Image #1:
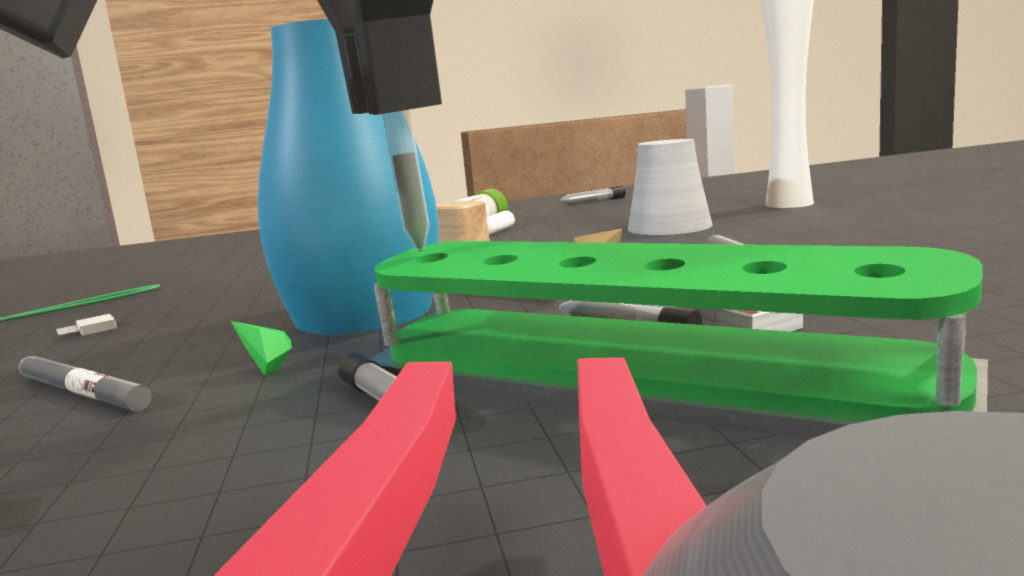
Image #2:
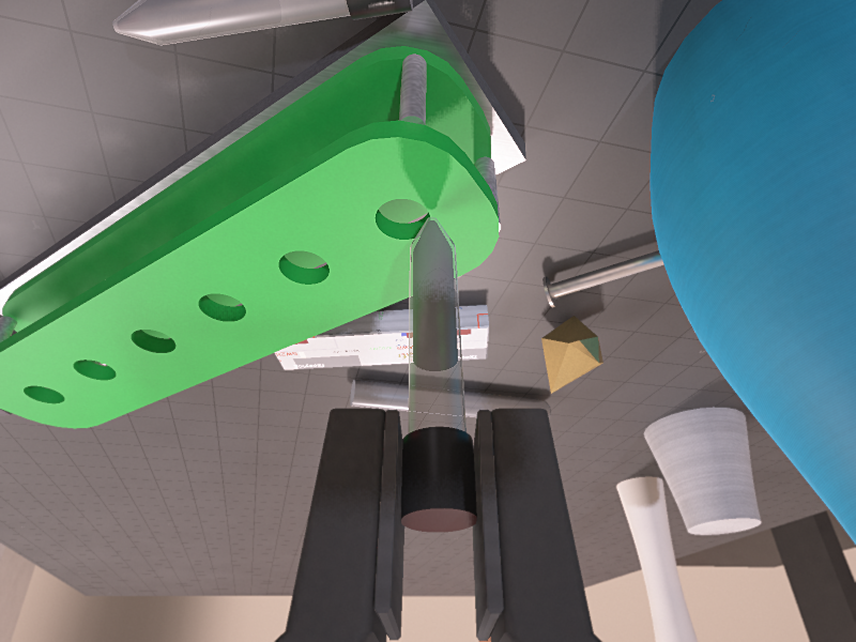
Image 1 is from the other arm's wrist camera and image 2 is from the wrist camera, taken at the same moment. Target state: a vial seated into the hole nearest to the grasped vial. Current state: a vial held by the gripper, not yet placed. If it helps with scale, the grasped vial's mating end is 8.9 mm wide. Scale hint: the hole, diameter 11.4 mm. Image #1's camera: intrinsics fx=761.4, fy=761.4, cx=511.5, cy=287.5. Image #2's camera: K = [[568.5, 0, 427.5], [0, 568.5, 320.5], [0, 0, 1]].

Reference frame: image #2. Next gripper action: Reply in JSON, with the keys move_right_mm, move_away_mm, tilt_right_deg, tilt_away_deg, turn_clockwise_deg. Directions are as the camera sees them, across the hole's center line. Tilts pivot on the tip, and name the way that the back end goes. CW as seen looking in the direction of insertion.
{"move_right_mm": -5.9, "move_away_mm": 1.9, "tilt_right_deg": -1, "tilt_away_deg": 0, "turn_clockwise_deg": 0}
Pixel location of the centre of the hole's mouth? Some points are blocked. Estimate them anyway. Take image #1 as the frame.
(431, 257)
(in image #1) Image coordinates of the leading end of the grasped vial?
(420, 250)
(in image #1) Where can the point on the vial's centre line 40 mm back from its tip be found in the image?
(399, 132)
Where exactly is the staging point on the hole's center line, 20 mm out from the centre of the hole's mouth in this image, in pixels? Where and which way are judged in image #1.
(422, 199)
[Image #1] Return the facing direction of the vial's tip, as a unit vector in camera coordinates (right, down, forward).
[0.14, 0.95, 0.27]
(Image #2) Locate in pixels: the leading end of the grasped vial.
(432, 220)
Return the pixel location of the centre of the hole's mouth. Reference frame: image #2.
(403, 220)
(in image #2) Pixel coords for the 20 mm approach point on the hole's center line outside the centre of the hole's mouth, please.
(399, 295)
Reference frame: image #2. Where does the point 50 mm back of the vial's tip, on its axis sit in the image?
(437, 456)
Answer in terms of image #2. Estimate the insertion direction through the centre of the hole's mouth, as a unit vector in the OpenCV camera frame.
[0.01, -0.80, 0.60]
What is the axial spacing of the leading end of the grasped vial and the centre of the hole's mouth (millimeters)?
2 mm
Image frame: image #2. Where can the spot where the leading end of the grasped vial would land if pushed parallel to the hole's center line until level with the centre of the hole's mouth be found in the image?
(432, 214)
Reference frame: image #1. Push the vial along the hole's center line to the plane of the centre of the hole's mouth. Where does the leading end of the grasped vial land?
(421, 255)
